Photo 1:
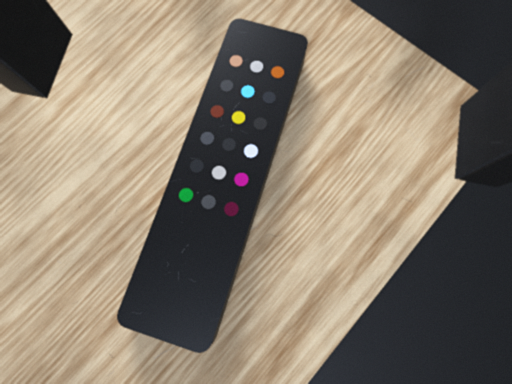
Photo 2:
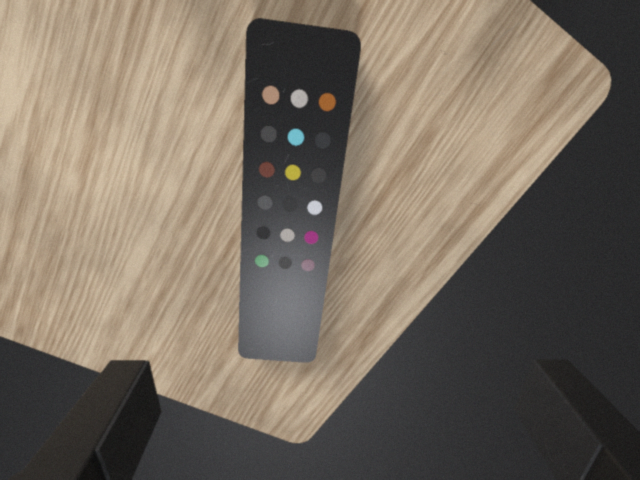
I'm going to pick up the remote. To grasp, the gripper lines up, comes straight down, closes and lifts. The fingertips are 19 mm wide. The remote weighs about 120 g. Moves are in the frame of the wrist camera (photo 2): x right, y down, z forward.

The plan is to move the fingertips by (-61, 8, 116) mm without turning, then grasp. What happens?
A finger hits the remote on the way in.
